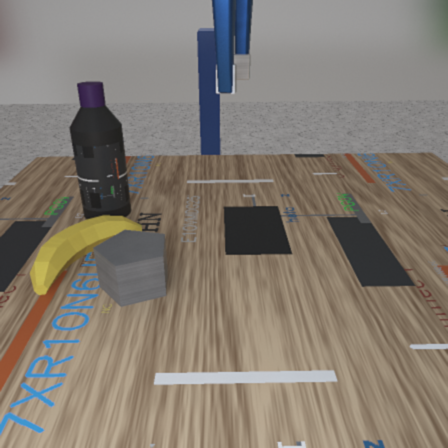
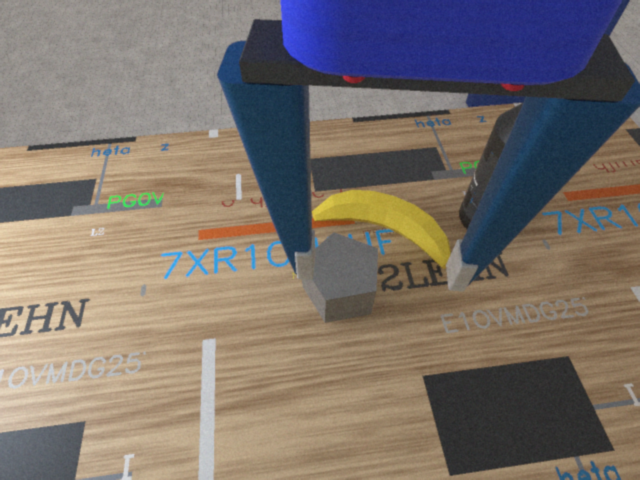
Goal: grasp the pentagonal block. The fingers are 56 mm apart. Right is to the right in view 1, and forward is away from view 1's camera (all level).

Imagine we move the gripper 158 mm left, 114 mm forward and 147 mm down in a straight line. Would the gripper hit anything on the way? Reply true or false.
true
